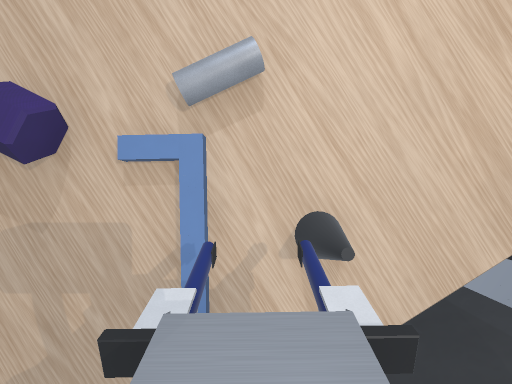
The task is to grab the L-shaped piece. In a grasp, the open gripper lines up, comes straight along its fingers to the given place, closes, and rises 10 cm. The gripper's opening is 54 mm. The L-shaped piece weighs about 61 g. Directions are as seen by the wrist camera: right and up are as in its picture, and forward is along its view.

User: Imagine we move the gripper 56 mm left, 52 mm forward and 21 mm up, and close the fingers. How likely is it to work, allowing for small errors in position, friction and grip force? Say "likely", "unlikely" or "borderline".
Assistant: likely
